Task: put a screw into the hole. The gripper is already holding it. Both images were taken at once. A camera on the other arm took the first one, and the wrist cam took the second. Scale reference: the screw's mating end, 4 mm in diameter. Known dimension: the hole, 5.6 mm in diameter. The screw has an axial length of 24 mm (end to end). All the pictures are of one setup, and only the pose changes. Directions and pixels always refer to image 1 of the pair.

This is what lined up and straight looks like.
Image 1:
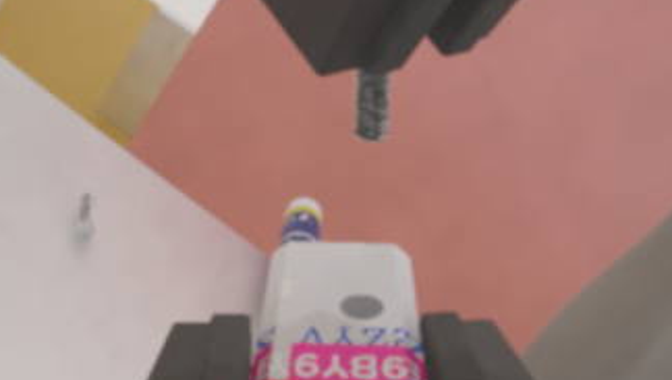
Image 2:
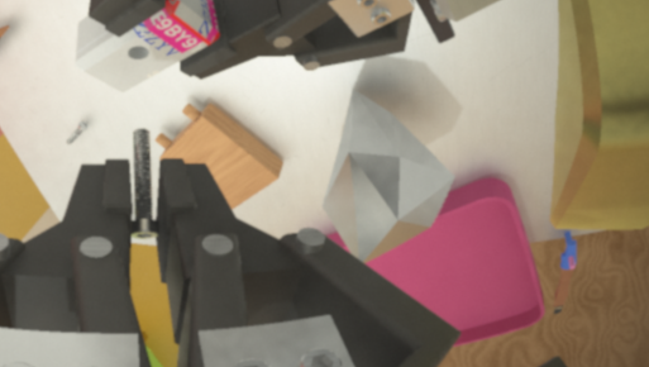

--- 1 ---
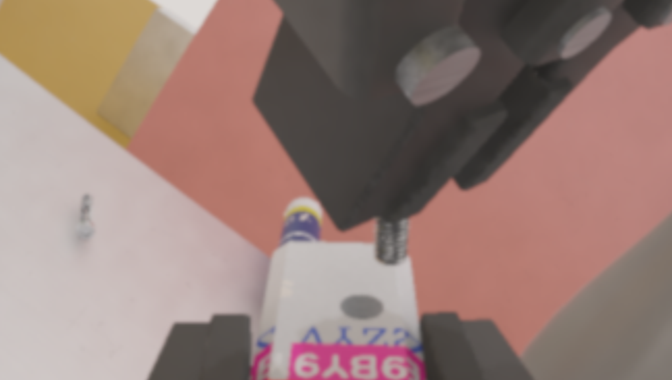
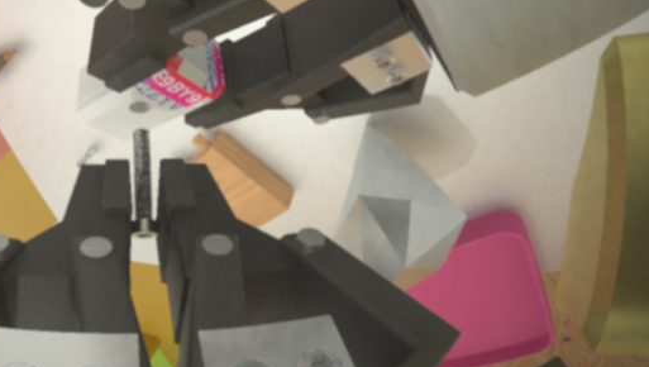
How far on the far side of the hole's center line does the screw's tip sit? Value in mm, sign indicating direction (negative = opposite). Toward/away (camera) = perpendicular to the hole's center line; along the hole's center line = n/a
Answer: -2.8
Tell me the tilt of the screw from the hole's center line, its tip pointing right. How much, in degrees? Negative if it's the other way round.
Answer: 1

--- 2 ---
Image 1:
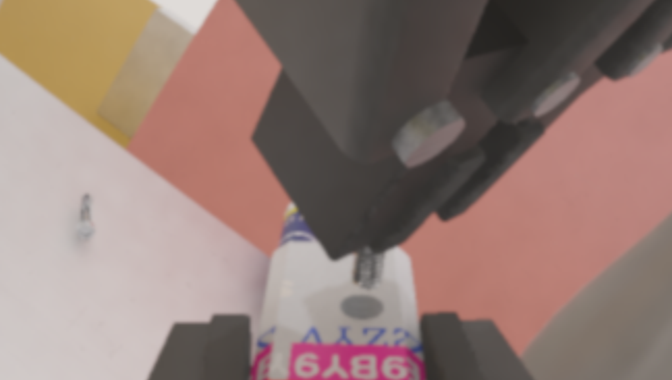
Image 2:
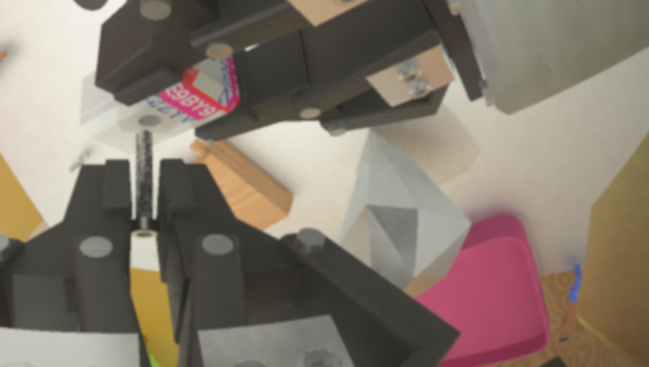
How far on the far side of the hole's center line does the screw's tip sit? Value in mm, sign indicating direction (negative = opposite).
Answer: 1.5
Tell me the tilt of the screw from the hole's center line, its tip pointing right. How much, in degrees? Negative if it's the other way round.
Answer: -4

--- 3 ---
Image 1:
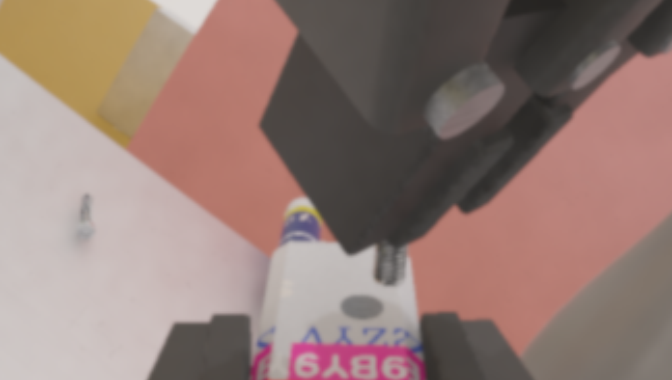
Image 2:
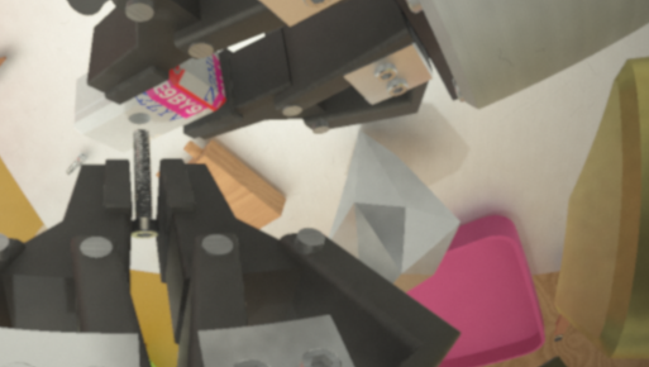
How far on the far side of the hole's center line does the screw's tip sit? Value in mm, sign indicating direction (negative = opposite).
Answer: -2.6
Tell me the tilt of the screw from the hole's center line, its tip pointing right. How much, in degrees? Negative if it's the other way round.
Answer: -1
